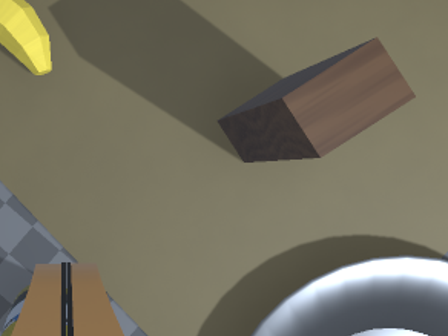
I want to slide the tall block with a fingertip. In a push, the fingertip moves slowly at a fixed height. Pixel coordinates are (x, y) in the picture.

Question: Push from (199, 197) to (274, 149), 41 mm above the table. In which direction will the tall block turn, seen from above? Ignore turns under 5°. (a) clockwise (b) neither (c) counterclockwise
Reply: c
